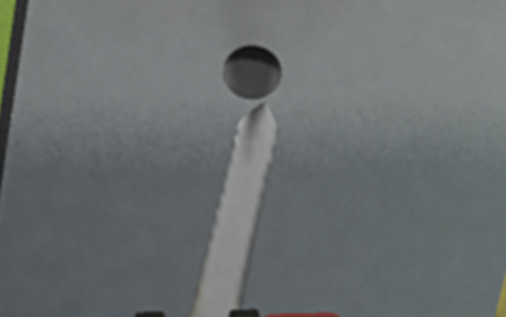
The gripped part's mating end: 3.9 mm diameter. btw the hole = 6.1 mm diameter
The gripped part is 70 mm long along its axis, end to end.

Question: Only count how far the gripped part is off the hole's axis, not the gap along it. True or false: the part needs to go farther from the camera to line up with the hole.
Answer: False
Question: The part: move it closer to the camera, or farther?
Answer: Closer
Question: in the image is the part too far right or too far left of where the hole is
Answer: too far right
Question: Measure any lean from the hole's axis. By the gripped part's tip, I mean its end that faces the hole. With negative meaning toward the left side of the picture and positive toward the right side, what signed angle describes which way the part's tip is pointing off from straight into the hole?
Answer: +3°
